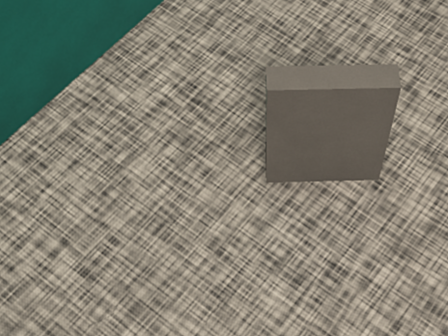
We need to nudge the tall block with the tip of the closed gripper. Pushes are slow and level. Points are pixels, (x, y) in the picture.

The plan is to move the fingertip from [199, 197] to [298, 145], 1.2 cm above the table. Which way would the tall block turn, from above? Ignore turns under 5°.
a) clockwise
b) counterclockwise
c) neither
a
